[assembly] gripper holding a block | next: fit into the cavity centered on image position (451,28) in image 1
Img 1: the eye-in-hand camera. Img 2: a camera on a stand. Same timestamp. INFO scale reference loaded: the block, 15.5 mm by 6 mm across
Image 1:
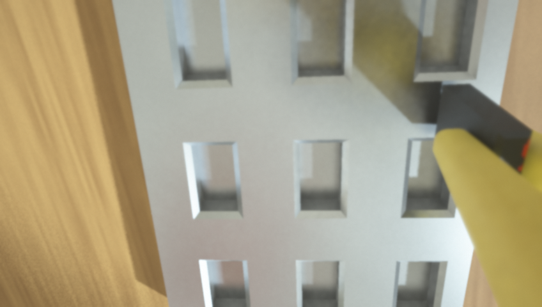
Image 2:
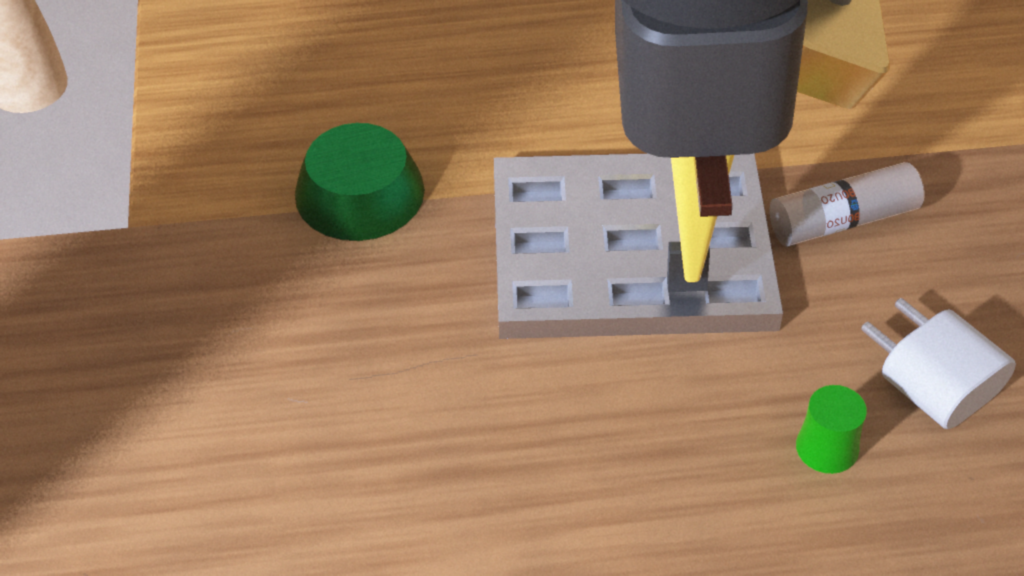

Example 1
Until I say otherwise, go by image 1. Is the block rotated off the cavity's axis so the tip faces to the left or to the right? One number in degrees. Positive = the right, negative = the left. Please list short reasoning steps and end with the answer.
Tip at (449, 114)
10 mm back along its center line: (467, 132)
If it were straight, that would be at (464, 130)
The difference has a component of 3.2 px to the right
At about 4.82 px/mm, that's 3.2 / 4.82 = 0.7 mm
Its tail end leans asin(0.7 / 10) = 4° that way, so its tip points to the left
Answer: -4

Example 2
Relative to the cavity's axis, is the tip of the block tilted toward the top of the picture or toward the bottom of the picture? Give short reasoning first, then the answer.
Tip at (449, 114)
10 mm back along its center line: (467, 132)
If it were straight, that would be at (464, 130)
The difference has a component of 2.1 px toward the bottom of the picture
At about 4.44 px/mm, that's 2.1 / 4.44 = 0.5 mm
Its tail end leans asin(0.5 / 10) = 3° that way, so its tip points toward the top of the picture
Answer: Up

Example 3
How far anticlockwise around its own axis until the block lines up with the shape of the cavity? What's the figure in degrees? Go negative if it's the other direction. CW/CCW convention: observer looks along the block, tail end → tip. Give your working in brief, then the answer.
Across its tip, its midline runs from (444, 140) to (454, 86)
Matched to the cavity, that would run from (445, 140) to (453, 86)
So it's rolled about 1° clockwise
Answer: 1

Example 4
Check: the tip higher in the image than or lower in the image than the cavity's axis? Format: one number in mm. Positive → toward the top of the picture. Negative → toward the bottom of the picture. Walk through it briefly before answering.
Tip at (449, 114), cavity at (451, 28)
Gap along the axis ≈ 3.1 mm
Pushed straight in, it lands at (445, 109)
Its miss has a component of 82.1 px toward the bottom of the picture
Scale that way ≈ 4.31 px/mm
Offset = 82.1 / 4.31 = 19.0 mm
Answer: -19.0
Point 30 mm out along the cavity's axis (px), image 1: (513, 58)
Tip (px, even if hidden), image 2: (686, 286)
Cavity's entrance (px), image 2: (733, 288)
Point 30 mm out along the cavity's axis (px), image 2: (741, 238)
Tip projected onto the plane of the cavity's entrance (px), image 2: (686, 291)

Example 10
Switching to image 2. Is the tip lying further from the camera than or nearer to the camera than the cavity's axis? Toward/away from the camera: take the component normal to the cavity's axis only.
Nearer

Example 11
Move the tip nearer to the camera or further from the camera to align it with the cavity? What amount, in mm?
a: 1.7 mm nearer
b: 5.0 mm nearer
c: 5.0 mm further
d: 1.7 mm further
c
